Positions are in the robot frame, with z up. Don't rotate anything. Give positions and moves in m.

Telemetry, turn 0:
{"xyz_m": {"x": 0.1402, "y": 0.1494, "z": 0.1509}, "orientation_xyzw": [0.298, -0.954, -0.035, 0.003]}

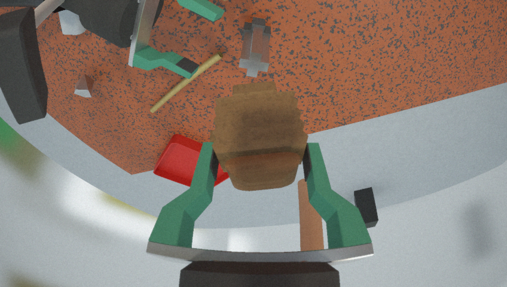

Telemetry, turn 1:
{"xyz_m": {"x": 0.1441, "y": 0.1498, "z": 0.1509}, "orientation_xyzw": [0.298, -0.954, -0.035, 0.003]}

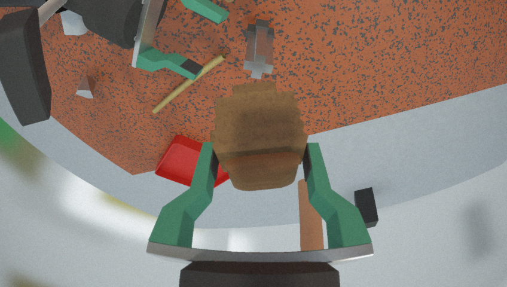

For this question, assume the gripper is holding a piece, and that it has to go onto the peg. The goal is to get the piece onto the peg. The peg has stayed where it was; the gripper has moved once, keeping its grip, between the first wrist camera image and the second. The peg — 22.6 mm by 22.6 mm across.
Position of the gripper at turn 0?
{"x": 0.1402, "y": 0.1494, "z": 0.1509}

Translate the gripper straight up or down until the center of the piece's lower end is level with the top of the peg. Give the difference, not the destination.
{"x": 0.0000, "y": 0.0000, "z": -0.0278}
